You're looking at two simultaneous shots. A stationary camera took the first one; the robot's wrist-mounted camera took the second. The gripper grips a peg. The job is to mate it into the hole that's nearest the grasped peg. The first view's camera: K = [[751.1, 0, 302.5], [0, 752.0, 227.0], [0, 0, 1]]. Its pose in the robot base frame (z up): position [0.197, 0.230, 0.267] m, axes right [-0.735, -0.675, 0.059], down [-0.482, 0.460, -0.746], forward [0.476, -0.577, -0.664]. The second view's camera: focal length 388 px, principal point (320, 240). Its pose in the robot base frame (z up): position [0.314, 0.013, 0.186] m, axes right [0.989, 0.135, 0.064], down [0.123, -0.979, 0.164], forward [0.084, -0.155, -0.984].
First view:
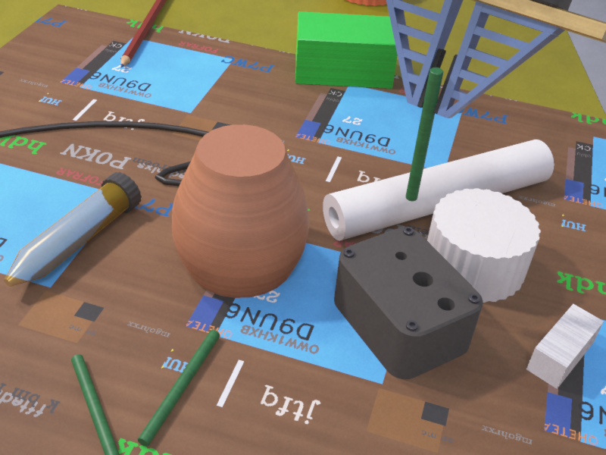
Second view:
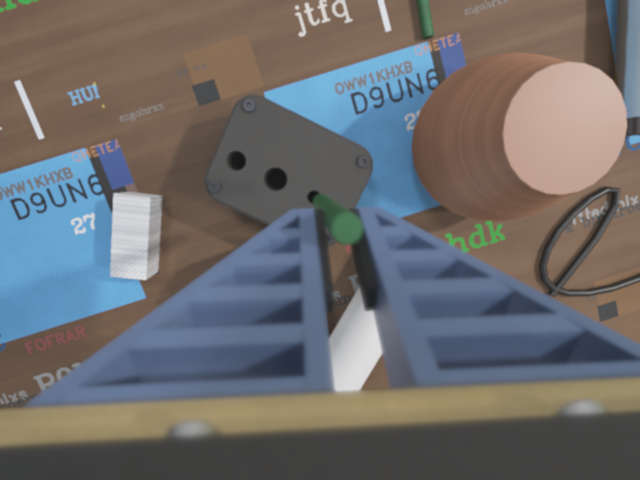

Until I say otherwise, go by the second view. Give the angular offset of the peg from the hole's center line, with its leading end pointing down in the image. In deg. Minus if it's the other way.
0
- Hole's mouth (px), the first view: (401, 255)
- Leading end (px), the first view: (411, 197)
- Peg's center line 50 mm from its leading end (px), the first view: (431, 97)
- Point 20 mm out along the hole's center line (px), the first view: (407, 223)
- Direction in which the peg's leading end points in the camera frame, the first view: [-0.06, 0.75, 0.66]
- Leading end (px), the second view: (320, 202)
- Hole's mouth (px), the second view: (313, 197)
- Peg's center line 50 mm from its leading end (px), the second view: (338, 220)
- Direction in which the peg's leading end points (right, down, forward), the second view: [-0.06, -0.16, 0.98]
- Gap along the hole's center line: 34 mm
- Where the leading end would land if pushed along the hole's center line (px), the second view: (315, 196)
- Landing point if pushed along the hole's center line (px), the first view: (399, 255)

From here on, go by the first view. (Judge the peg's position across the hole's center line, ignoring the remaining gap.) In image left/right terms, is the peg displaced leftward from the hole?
Yes

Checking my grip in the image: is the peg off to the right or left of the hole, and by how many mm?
Left, 1 mm
